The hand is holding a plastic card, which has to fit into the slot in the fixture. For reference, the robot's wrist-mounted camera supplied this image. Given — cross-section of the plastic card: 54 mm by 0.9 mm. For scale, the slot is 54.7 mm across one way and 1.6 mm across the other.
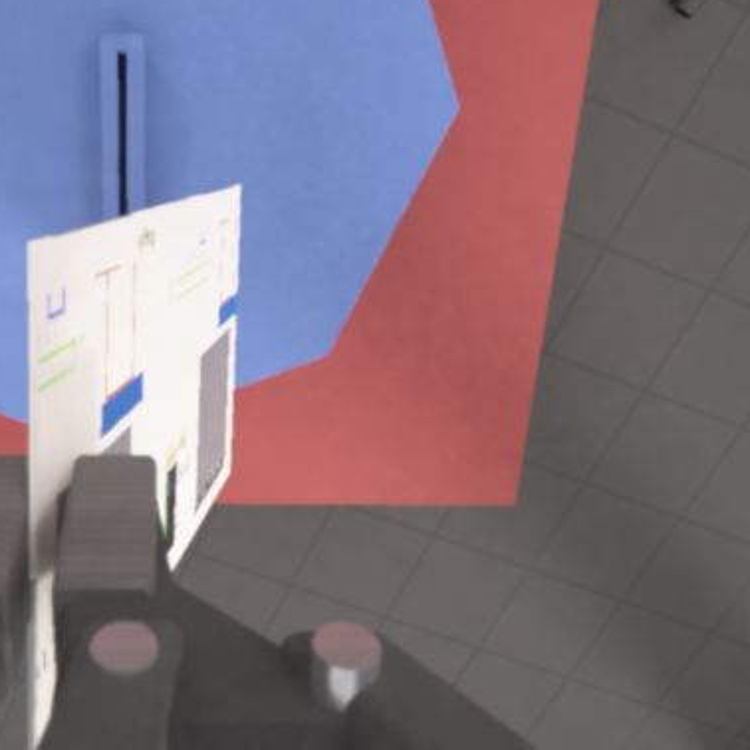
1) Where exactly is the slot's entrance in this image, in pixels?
[123, 202]
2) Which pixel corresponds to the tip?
[232, 332]
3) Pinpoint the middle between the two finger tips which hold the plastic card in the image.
[59, 504]
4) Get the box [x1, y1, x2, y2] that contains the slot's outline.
[117, 56, 128, 333]
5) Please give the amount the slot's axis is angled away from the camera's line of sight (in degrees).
15°
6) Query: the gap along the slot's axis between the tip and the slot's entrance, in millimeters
11 mm
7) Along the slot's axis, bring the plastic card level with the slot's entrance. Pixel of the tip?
[228, 310]
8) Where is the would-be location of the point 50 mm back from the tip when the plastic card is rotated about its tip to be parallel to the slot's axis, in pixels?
[260, 485]
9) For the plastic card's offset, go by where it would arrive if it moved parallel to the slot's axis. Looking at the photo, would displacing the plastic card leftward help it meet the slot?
Yes
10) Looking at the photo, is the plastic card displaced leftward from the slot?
No
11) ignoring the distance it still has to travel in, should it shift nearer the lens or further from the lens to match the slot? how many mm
nearer the lens, 23 mm
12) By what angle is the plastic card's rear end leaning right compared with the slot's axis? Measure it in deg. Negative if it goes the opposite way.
-16
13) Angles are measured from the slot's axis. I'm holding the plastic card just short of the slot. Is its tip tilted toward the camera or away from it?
Away from the camera.
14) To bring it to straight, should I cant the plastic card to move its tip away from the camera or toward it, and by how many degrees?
Tip toward the camera, 11°
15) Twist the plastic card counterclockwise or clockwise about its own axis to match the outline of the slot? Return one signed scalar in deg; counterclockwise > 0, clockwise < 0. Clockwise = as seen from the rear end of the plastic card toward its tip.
0
